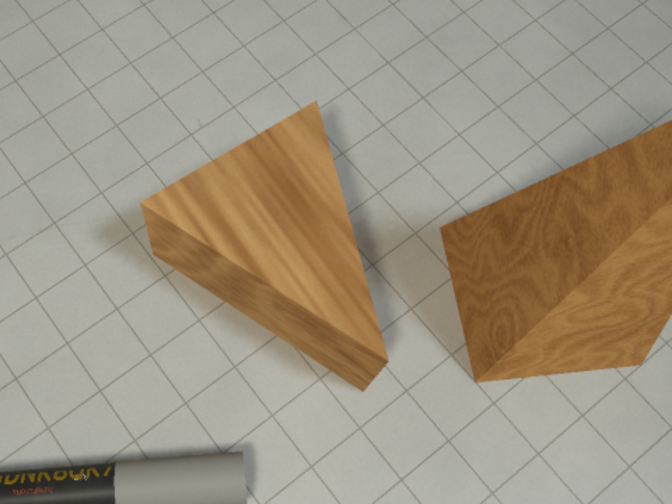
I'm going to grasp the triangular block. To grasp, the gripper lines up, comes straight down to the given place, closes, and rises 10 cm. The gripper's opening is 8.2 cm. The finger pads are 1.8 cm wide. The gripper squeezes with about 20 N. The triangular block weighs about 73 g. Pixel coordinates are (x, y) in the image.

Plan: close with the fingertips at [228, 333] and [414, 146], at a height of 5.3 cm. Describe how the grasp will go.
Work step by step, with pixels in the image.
Way in: clear.
Between the pads: nothing. They close 0.9 cm short of it.
Answer: The fingers miss it, and close on air.
